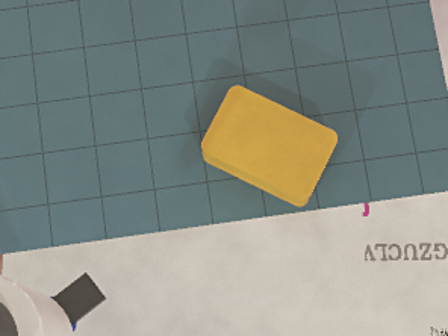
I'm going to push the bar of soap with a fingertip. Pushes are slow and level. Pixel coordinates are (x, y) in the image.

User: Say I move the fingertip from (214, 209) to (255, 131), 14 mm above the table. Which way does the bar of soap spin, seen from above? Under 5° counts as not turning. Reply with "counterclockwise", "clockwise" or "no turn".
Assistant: clockwise
